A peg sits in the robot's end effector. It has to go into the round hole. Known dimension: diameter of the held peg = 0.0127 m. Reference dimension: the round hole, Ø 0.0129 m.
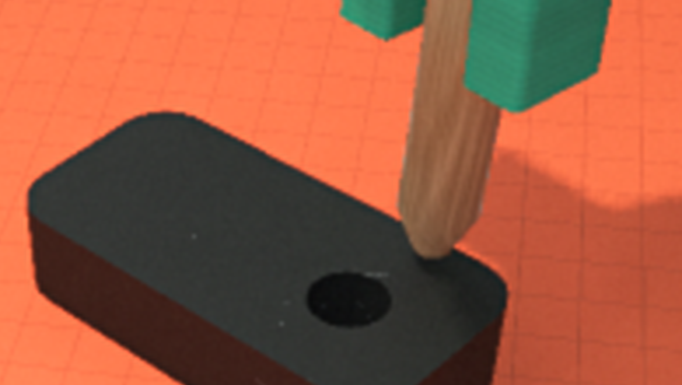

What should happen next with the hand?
Shift the peg 11.5 mm left and 12.7 mm closer to the camera. Then guide it straight in.
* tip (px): (431, 245)
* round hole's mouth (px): (348, 299)
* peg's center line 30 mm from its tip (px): (461, 79)
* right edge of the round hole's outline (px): (391, 303)
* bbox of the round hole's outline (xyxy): [305, 272, 391, 328]
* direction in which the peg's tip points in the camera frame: [0.04, 0.64, 0.76]
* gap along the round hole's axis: 1.4 mm
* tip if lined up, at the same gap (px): (349, 292)
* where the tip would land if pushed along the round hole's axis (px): (430, 252)
